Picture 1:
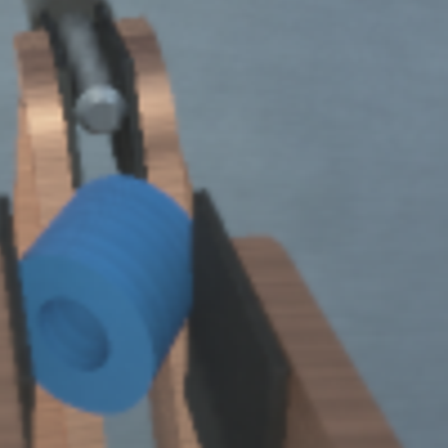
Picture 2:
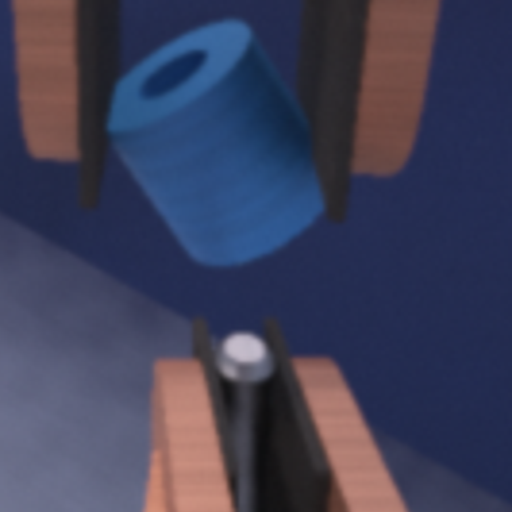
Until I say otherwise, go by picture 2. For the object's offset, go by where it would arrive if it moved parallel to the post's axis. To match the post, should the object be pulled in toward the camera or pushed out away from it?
Pushed out
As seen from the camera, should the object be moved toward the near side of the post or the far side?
far
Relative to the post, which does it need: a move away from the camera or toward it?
away
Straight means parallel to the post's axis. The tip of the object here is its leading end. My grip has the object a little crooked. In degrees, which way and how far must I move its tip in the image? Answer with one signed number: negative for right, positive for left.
32.9°
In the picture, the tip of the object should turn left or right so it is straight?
left
